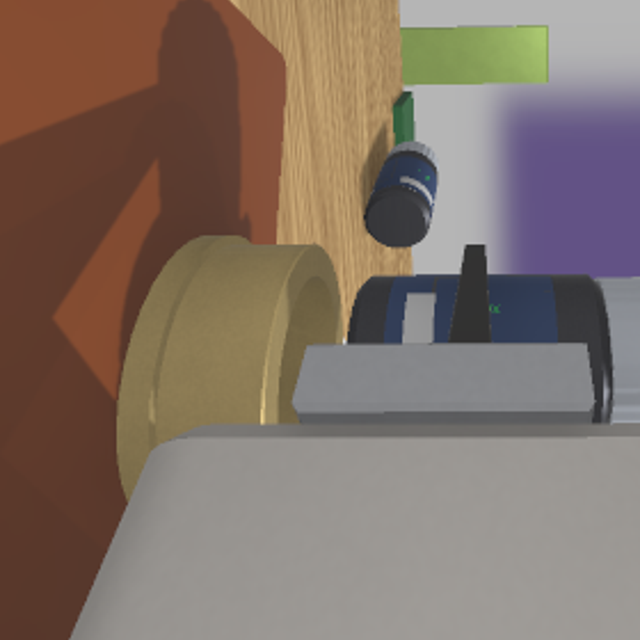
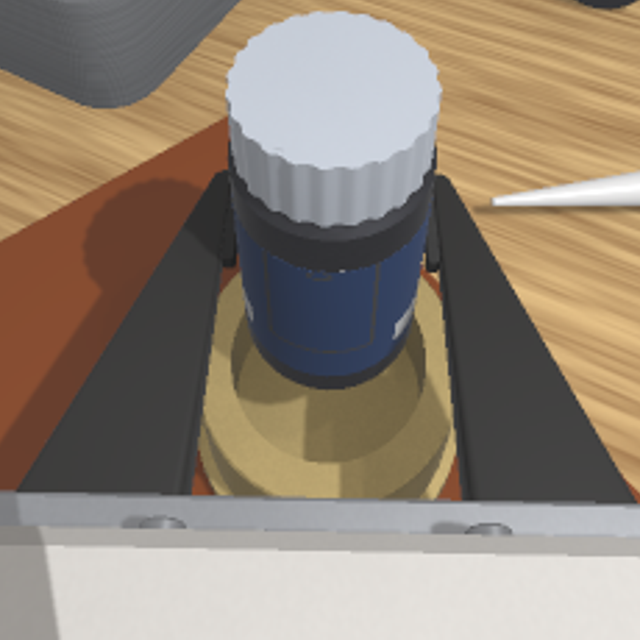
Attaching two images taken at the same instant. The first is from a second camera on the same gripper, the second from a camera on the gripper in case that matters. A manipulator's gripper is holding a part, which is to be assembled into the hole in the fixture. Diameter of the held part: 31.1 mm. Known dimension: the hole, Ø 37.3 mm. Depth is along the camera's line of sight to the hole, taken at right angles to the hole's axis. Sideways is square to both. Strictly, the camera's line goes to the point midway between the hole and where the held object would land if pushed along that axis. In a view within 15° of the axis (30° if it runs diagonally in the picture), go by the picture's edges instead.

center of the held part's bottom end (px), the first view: (361, 353)
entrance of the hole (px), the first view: (311, 371)
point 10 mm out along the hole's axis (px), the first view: (360, 370)
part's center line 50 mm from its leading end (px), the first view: (605, 352)
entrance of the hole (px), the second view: (328, 352)
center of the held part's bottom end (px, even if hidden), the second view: (329, 307)
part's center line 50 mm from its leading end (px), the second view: (332, 132)
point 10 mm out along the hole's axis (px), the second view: (329, 326)
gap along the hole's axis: 9.5 mm
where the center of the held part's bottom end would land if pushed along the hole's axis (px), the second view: (329, 331)
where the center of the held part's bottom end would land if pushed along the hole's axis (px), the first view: (315, 353)
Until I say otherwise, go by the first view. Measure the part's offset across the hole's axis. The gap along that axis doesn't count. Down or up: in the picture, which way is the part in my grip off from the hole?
up
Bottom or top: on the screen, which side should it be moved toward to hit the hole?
bottom
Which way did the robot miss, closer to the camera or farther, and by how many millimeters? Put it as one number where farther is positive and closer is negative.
+2.1 mm
